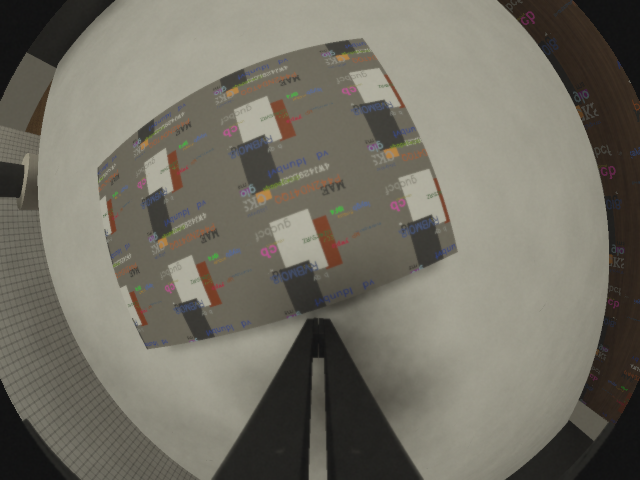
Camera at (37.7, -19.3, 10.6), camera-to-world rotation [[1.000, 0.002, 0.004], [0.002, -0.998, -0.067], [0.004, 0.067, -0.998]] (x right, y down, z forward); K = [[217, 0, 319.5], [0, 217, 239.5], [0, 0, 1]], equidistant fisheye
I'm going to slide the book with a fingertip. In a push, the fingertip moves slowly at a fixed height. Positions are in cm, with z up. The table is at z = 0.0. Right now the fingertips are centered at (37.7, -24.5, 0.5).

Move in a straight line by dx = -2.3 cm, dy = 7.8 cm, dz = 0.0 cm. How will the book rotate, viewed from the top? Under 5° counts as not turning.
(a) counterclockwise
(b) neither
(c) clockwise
a
